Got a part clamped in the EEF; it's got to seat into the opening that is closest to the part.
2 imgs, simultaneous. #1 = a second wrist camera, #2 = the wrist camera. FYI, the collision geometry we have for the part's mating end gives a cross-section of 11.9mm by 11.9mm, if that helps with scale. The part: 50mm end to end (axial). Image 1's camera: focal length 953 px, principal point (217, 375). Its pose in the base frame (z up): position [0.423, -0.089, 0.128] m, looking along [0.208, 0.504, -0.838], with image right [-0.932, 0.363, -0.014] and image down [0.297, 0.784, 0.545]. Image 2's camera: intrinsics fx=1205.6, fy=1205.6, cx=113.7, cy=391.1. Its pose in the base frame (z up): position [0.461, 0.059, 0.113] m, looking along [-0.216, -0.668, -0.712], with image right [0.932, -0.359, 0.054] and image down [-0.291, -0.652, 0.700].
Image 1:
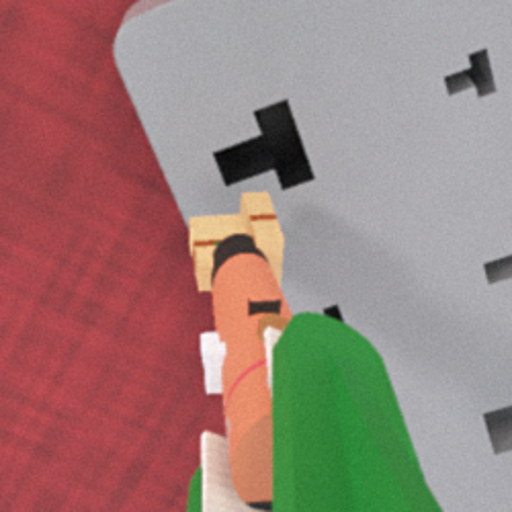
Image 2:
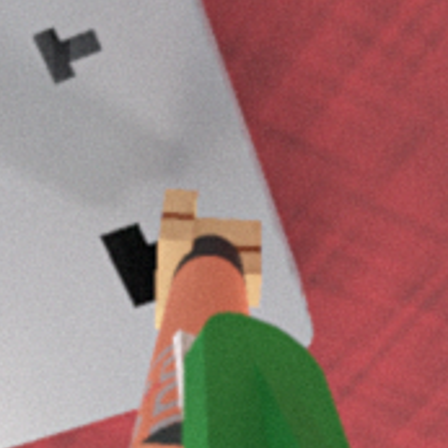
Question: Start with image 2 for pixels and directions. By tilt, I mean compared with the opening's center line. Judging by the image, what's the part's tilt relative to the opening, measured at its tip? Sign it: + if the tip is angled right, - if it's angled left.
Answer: 7°
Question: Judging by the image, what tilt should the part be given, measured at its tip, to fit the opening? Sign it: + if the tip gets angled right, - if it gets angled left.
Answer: -7°
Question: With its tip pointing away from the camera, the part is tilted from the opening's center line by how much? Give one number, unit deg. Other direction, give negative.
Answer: 10
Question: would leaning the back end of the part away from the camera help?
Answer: yes
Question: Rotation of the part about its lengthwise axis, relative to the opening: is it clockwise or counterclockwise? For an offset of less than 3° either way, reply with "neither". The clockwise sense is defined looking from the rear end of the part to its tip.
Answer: clockwise
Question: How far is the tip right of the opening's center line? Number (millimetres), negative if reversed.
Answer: 6.4
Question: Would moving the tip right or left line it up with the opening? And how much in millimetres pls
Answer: left, 6.4 mm
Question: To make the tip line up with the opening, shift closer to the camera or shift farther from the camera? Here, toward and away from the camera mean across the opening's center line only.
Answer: farther
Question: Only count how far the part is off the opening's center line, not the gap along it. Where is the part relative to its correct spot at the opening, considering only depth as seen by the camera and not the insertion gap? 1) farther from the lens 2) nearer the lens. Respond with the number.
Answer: 2
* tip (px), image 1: (227, 226)
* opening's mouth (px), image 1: (259, 155)
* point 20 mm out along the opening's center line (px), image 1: (263, 206)
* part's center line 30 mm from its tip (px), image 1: (259, 350)
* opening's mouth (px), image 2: (164, 257)
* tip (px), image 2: (211, 232)
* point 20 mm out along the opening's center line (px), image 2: (178, 359)
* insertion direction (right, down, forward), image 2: [-0.05, -0.70, 0.71]
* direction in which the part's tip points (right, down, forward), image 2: [0.10, -0.59, 0.80]
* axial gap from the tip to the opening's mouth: 6.8 mm
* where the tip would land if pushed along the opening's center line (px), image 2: (206, 200)
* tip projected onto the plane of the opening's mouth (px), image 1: (227, 208)
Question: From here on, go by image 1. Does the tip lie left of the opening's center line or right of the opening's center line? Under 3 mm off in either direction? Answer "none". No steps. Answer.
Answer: left
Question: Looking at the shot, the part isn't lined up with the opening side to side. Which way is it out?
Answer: Left
